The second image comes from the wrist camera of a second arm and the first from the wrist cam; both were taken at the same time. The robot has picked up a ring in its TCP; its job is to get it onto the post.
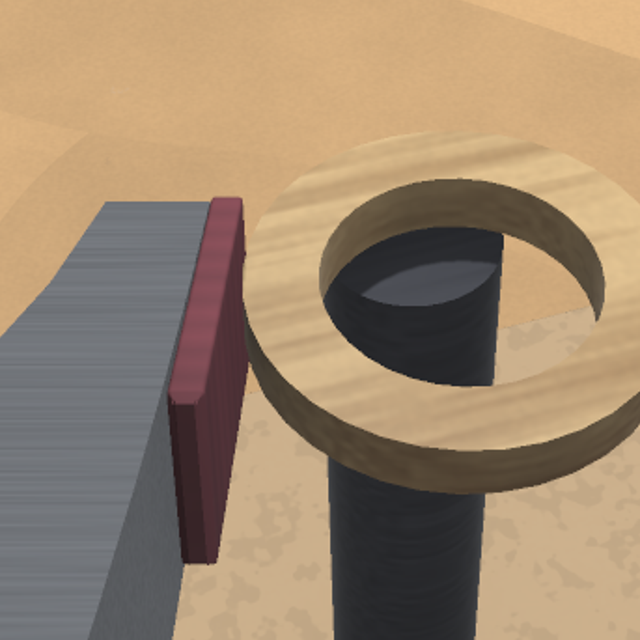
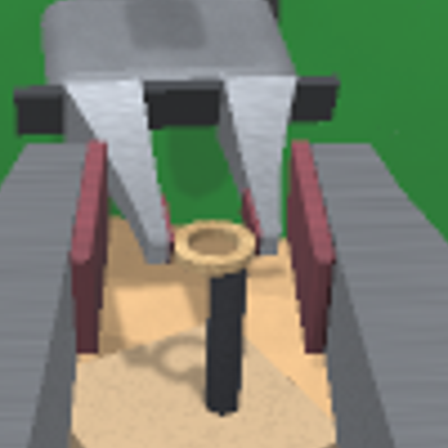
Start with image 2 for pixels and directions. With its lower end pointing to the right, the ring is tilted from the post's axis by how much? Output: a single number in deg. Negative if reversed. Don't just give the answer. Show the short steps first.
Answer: Lower end at [213, 253]
10 mm back along its center line: [213, 227]
If it were straight, that would be at [214, 226]
The difference has a component of 0.7 px to the left
At about 3.08 px/mm, that's 0.7 / 3.08 = 0.2 mm
Its tail end leans asin(0.2 / 10) = 1° that way, so its lower end points to the right
=> 1
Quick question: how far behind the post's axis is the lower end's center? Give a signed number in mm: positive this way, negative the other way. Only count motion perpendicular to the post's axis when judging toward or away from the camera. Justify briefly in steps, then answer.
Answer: Image 2: lower end at [213, 253], post at [228, 271]
Image 1: lower end at [458, 324], post at [411, 238]
Let g be the gap along the axis, d the offset away from image 2's camera, and s the offset to the right in image 2
s ≈ -5.0 mm
In image 2 it looks 5.8 mm out along the axis: 0.84 g + 0.54 d = 5.8
In image 1 it looks -5.5 mm out along the axis: 0.7 g - 0.69 d + 0.16 s = -5.5
Solving: g = 1.5 mm, d = 8.4 mm
=> 8.4
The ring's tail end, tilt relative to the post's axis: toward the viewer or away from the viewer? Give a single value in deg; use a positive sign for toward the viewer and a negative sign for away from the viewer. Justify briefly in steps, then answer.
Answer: If it were straight, the ring would be seen about 58° from end-on
It's seen about 58° from end-on
Its tail end leans 58 - 58 = 0°
=> 0
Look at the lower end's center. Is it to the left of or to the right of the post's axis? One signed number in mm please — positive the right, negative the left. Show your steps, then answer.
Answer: Lower end at [213, 253], post at [228, 271]
Gap along the axis ≈ 1.5 mm
Pushed straight on, it lands at [213, 257]
Its miss has a component of 15.4 px to the left
Scale that way ≈ 3.06 px/mm
Offset = 15.4 / 3.06 = 5.0 mm
=> -5.0
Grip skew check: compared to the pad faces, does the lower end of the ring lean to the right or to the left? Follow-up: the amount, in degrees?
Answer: Hard to tell from this view: somewhere between 66° left and 13° right. A closer look or another angle would help.
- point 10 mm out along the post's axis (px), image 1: [413, 128]
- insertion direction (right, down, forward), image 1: [-0.02, 0.69, 0.72]
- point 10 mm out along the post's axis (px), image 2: [229, 244]
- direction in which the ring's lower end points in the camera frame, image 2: [0.01, 0.88, 0.47]
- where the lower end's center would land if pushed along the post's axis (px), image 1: [457, 340]
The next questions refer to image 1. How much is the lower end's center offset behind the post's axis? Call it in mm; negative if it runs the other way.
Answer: -9.2
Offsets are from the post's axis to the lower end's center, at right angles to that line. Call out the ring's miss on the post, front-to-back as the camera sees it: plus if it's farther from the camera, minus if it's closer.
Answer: -9.2 mm
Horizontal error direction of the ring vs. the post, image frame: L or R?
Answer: R
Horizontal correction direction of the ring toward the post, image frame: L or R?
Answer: L
